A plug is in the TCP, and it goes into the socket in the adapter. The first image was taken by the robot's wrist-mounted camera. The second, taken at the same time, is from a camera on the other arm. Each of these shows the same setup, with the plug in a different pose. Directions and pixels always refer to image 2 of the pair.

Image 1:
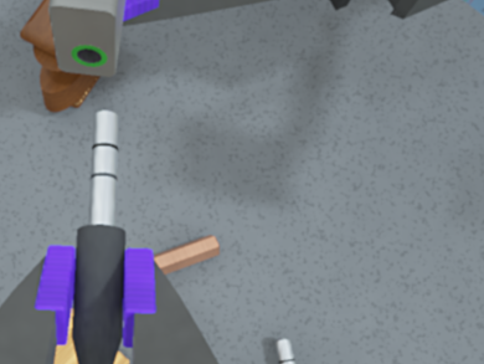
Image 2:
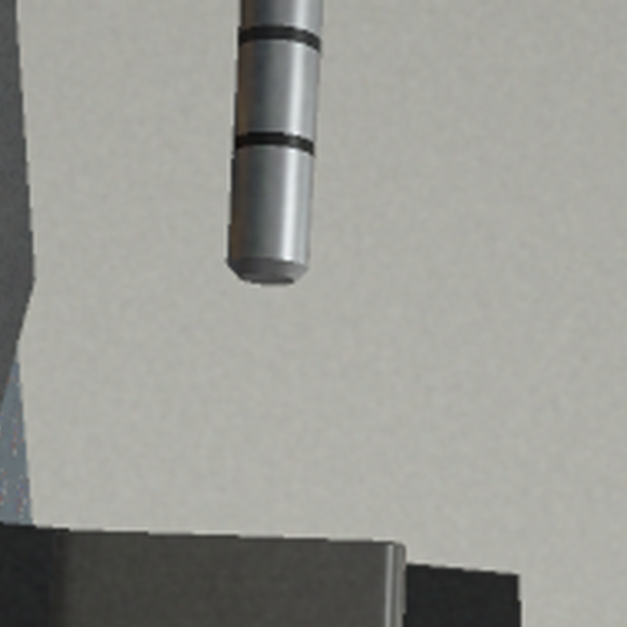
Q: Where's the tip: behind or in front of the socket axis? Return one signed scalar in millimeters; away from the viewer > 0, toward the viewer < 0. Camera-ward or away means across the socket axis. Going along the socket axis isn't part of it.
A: -8

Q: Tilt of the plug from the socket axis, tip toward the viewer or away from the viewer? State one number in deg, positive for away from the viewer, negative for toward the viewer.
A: 5

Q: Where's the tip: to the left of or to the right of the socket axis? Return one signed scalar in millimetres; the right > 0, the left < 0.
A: 7

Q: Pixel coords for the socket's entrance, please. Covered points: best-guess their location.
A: [172, 543]

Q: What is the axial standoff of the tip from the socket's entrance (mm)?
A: 20 mm

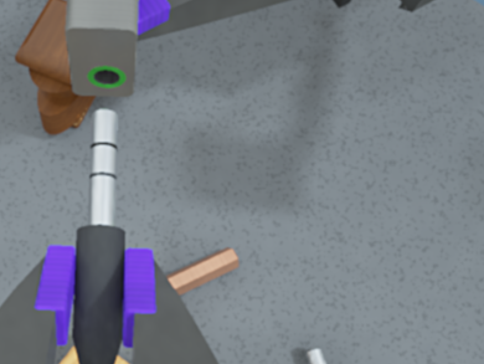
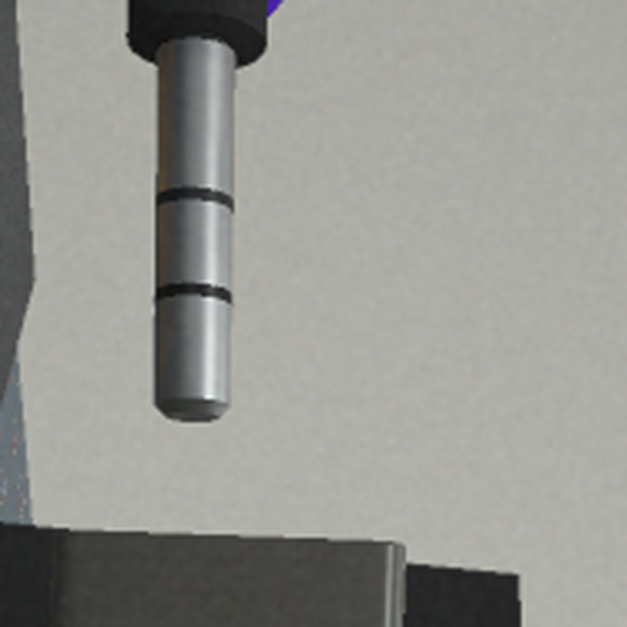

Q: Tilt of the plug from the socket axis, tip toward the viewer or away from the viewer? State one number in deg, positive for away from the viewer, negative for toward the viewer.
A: 0

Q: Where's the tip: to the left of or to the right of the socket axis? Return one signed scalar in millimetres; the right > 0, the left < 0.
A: 1

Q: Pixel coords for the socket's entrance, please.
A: [172, 543]

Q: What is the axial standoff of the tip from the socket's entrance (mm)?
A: 10 mm

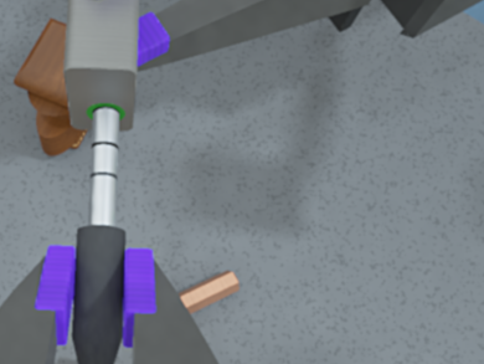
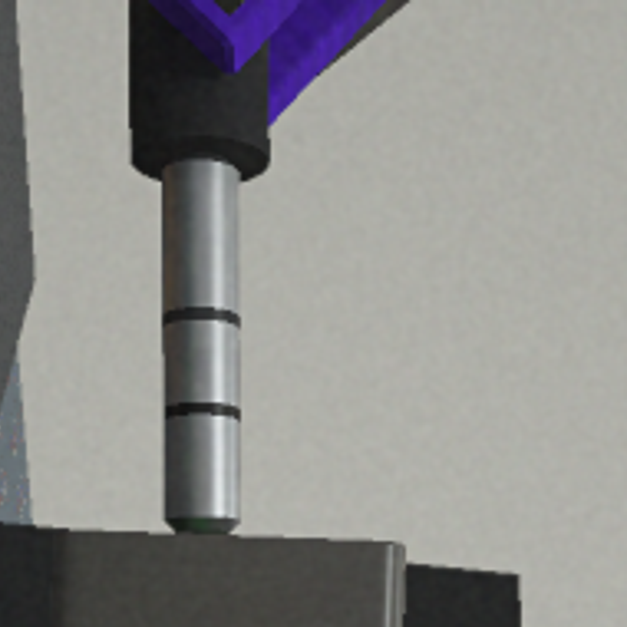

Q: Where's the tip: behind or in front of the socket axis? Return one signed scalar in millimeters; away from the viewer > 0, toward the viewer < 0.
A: 0

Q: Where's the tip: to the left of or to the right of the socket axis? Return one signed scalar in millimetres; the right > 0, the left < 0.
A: 2

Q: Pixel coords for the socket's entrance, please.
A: [172, 543]

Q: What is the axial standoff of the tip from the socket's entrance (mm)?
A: 1 mm

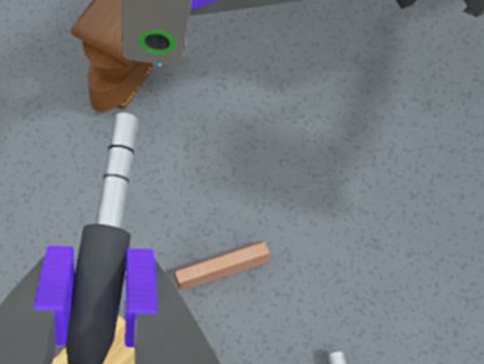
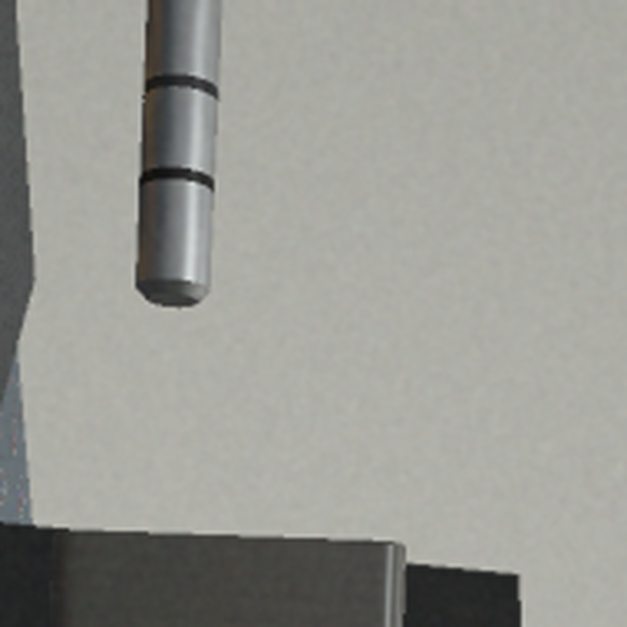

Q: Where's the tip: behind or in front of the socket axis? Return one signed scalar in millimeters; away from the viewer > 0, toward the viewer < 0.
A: 4

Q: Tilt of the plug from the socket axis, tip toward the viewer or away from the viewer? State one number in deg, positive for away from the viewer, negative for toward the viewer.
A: 0

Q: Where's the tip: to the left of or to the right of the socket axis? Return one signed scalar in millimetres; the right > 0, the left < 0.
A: -1

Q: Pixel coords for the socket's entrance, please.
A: [172, 543]

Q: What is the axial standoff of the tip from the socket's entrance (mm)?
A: 21 mm

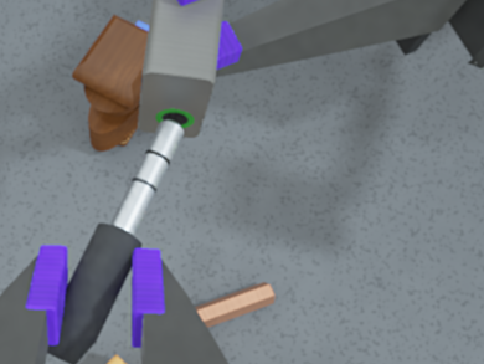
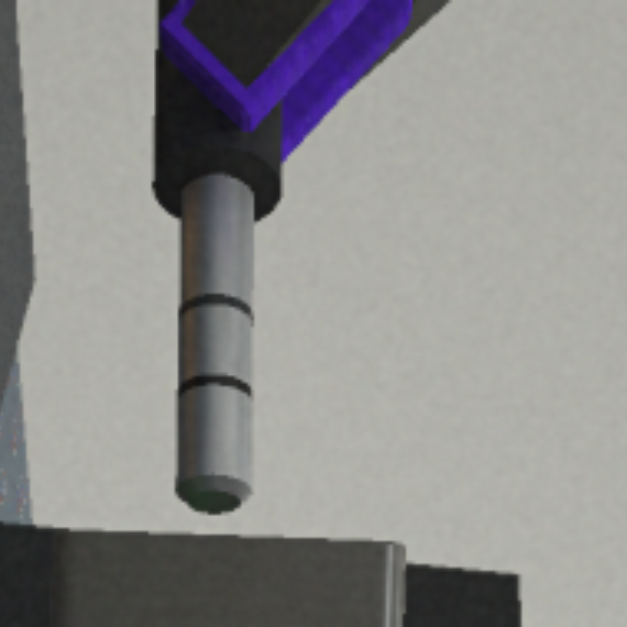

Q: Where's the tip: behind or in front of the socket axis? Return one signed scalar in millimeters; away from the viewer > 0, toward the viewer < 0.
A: 0

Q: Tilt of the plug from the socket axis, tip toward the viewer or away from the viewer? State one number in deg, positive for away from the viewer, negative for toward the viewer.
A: -18

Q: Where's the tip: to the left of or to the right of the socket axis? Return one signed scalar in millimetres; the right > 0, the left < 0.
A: 3

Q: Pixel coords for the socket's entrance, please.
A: [172, 543]

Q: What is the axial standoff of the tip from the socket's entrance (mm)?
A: 3 mm
